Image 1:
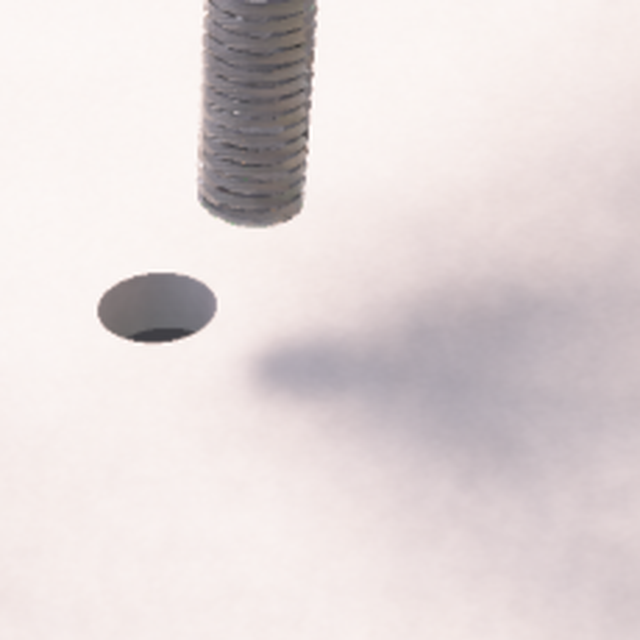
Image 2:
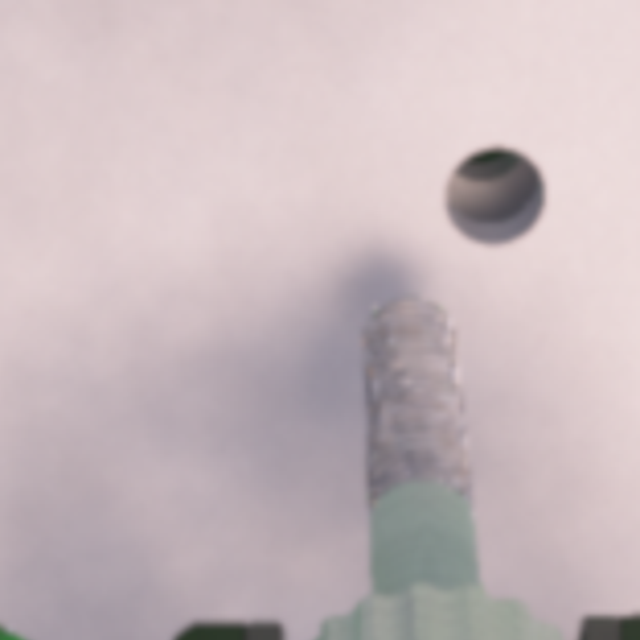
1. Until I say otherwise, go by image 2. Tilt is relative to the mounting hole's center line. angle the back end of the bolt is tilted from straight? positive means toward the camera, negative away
-7°

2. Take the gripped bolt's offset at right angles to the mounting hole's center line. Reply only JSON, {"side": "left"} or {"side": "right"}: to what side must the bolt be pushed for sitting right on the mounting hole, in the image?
{"side": "right"}

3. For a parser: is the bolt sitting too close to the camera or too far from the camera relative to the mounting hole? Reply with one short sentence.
It is too far from the camera.

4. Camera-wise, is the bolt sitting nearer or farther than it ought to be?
farther
